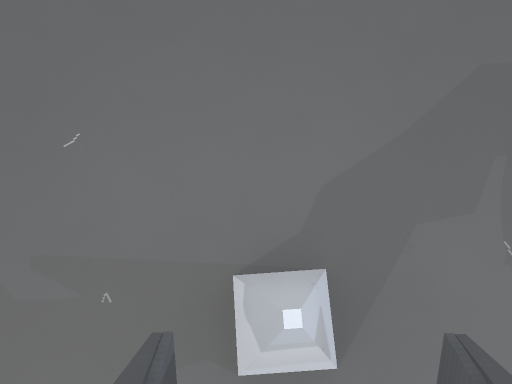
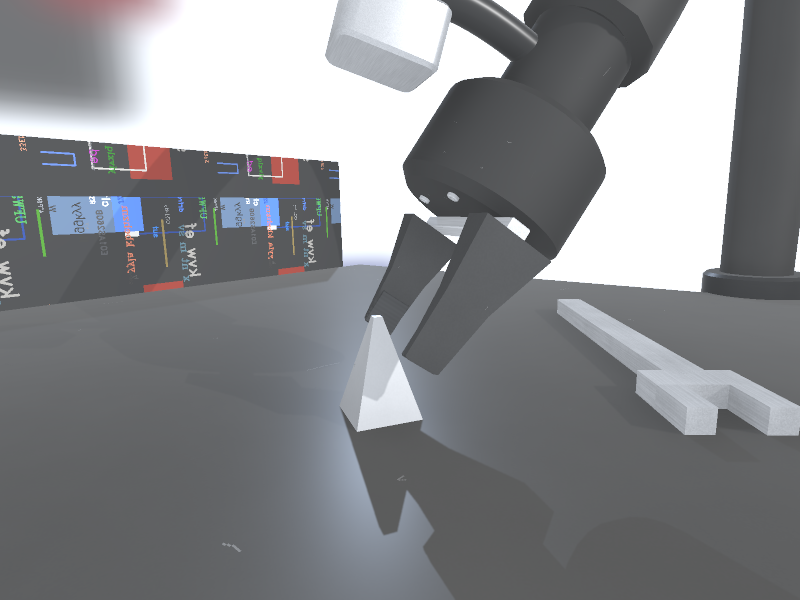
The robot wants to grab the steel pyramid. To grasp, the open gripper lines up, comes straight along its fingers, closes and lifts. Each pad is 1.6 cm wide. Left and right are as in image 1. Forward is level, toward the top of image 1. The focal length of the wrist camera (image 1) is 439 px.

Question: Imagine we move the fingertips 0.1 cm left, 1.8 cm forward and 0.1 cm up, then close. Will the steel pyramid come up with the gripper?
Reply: Yes

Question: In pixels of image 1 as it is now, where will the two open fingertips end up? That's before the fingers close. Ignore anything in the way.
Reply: [174, 280] and [426, 281]

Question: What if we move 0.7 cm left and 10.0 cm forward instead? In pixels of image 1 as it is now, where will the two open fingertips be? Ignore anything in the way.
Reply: [171, 2] and [376, 1]
